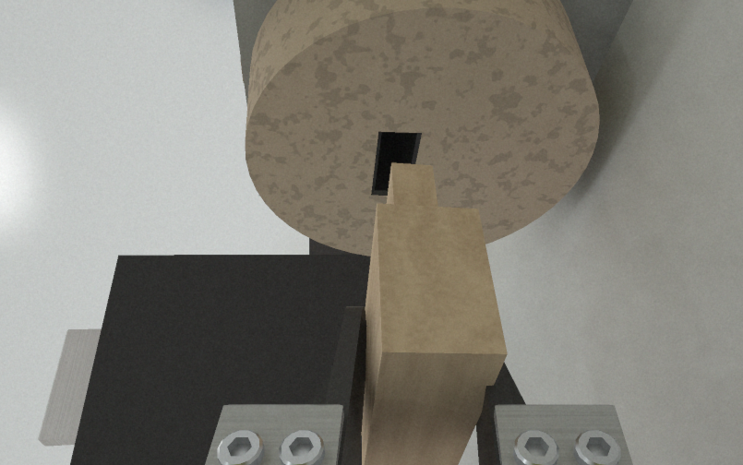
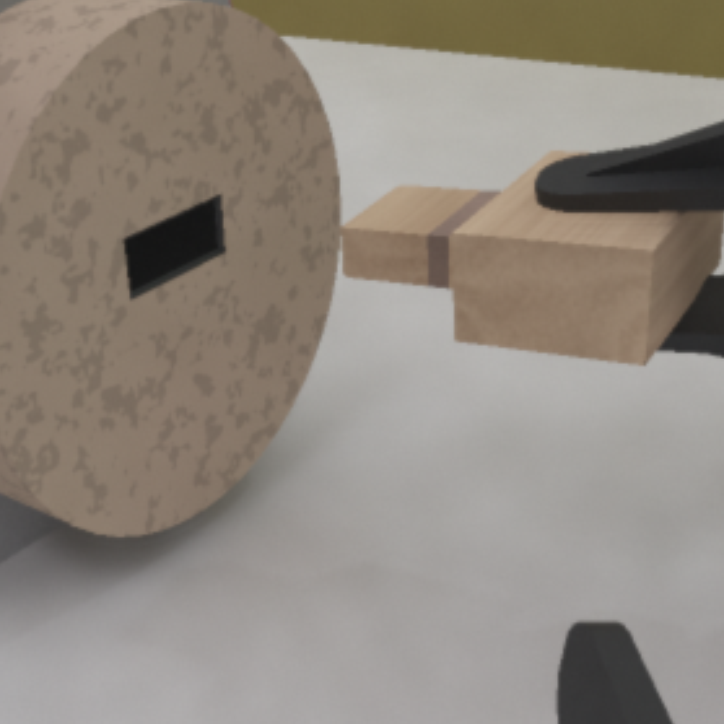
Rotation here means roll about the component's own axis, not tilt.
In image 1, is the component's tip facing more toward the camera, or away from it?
Away
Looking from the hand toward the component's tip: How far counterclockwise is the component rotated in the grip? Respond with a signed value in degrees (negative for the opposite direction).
-7.8
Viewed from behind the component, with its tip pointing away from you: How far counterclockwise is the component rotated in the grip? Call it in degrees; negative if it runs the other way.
-7.8
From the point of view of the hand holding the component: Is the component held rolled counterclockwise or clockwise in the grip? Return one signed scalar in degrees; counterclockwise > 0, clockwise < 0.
-7.8
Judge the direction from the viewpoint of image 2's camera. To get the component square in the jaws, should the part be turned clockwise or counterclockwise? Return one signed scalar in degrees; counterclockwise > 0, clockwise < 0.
7.8
